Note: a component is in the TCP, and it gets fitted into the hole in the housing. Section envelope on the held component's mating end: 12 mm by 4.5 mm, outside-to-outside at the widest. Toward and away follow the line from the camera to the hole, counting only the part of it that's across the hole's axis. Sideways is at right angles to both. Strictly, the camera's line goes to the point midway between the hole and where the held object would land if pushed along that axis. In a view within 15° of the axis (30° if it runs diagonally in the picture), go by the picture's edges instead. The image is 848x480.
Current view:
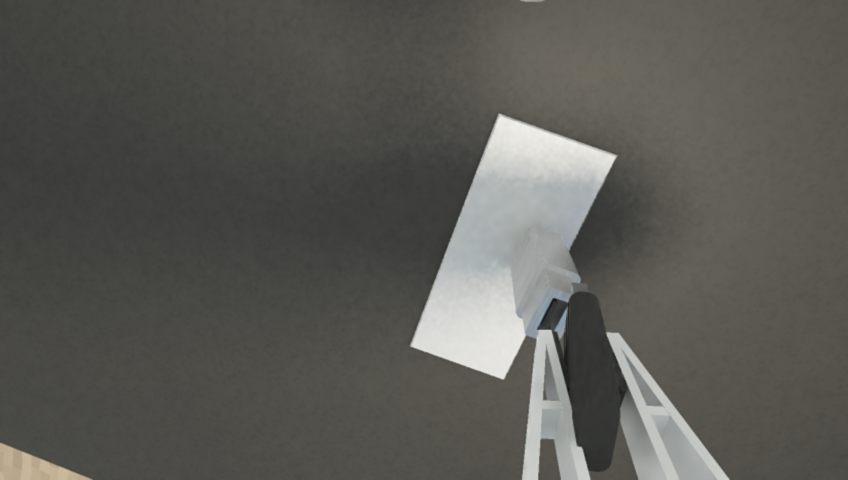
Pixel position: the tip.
(577, 301)
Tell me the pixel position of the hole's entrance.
(552, 316)
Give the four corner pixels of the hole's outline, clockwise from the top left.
(553, 297), (569, 302), (551, 335), (536, 330)
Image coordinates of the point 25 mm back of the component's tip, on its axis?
(584, 350)
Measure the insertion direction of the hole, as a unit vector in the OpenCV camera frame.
[0.13, -0.37, 0.92]
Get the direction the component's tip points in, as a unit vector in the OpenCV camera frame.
[0.25, -0.34, 0.91]
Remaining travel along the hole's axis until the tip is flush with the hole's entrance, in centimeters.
0.7 cm
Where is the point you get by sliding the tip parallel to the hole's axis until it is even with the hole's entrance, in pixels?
(572, 289)
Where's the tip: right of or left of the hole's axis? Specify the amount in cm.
Right, 0.8 cm
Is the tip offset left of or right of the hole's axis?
Right
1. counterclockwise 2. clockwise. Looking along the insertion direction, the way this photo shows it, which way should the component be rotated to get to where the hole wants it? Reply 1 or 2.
2
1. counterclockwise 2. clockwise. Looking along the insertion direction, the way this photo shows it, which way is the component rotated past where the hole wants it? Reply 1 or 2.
1
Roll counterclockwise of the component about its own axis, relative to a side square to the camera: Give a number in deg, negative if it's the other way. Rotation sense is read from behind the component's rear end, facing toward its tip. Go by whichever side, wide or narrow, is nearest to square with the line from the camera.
-14
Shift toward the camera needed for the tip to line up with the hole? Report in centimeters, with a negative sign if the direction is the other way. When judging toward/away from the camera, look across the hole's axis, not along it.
-0.7
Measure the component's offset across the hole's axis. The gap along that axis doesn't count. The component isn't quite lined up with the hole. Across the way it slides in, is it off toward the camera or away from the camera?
toward
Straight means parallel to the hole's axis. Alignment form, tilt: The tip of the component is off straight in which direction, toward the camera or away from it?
The tip is off straight by 4° away from the camera.
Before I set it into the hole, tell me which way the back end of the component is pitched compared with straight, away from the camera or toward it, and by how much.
Toward the camera by 4°
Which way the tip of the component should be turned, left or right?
It should be turned to the left.
